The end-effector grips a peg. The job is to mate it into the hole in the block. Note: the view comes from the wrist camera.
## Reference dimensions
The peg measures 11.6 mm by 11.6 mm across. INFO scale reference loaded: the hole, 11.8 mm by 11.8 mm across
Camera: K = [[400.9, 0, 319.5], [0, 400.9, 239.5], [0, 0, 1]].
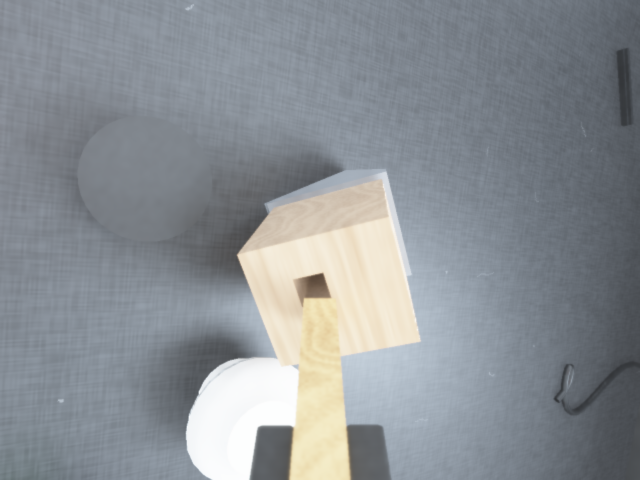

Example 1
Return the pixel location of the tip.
(320, 312)
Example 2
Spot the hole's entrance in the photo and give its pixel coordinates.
(312, 290)
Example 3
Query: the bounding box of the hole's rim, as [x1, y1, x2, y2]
[292, 272, 332, 307]
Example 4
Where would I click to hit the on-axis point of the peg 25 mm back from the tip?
(320, 353)
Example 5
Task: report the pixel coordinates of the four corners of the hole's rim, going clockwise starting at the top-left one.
(292, 279), (323, 272), (332, 300), (302, 307)
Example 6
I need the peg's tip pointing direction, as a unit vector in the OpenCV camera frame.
[0.00, -0.34, 0.94]
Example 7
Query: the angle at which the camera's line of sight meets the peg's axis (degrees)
30
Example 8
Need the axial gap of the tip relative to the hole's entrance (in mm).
1.9
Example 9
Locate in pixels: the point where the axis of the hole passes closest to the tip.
(311, 292)
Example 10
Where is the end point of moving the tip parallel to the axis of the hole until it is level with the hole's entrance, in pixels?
(320, 309)
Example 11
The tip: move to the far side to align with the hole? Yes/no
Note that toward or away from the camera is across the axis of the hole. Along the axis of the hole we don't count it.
no
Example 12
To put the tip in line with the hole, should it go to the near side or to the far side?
near side
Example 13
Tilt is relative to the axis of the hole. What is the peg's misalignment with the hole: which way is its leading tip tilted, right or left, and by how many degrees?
Left, 6 degrees
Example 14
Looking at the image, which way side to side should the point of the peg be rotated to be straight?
Right
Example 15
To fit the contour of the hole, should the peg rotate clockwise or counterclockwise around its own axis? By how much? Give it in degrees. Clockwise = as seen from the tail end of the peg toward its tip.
17° counterclockwise
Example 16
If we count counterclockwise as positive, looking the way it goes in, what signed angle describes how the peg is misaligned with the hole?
-17°
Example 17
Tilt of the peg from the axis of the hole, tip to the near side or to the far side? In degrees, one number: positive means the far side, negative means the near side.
2
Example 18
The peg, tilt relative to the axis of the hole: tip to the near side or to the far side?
far side
